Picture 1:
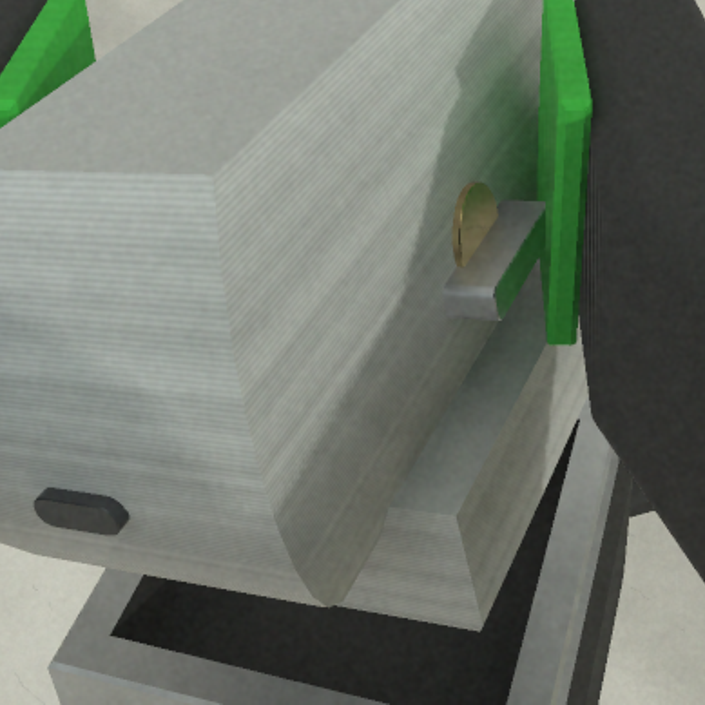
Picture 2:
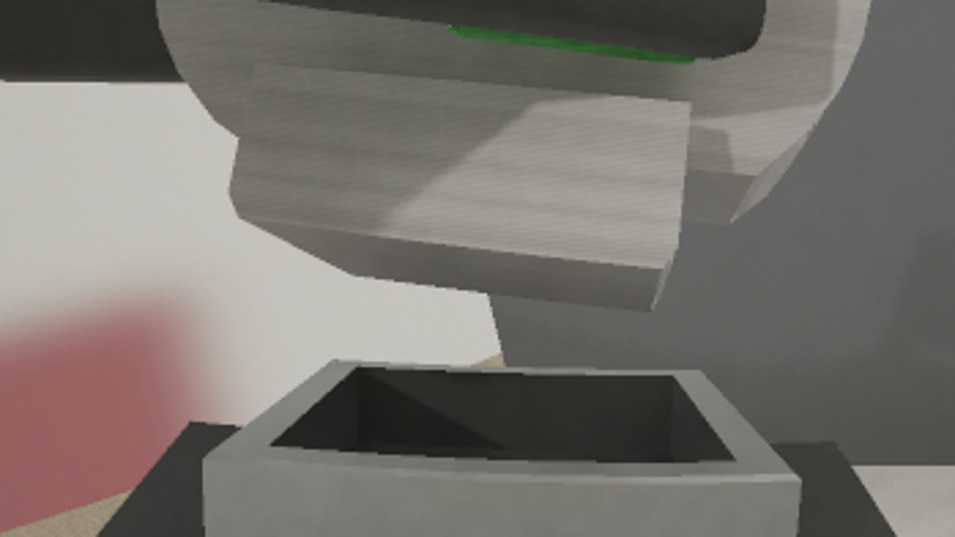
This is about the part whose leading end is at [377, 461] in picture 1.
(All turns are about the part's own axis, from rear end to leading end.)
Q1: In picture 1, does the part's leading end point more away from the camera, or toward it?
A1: away
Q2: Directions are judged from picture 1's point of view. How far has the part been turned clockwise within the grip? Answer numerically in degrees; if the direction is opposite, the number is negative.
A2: 22
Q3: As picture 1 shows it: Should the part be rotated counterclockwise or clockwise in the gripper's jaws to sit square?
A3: counterclockwise
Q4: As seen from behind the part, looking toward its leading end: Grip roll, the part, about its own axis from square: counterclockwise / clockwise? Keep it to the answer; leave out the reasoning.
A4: clockwise
